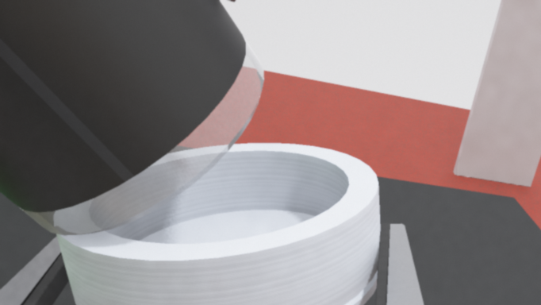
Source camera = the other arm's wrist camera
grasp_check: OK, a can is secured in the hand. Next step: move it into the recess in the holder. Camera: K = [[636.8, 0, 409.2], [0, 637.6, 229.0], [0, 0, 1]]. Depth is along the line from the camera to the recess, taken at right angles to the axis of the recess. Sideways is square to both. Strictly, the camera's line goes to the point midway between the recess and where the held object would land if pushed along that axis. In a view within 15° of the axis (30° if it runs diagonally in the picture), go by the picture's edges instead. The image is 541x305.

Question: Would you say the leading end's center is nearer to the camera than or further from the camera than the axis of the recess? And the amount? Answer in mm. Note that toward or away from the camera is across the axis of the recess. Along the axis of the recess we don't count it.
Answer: 0.0 mm

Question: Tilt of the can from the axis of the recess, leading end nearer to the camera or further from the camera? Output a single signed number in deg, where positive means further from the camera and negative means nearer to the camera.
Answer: 12

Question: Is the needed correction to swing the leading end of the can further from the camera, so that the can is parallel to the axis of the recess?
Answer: no

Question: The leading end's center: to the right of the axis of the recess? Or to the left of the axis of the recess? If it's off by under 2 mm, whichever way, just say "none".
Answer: left

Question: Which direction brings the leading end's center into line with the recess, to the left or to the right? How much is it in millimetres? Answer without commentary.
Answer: 12.6 mm right

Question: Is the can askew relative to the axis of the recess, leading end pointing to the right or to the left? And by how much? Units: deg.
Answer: 28° right

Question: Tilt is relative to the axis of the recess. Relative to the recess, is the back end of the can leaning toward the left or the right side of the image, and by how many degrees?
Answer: Toward the left side, 28 degrees
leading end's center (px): (155, 140)
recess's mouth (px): (224, 189)
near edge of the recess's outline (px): (239, 238)
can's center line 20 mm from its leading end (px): (87, 64)
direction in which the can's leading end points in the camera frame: [0.39, 0.64, 0.67]
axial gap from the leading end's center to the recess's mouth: 13.1 mm
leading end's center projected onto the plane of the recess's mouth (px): (166, 197)
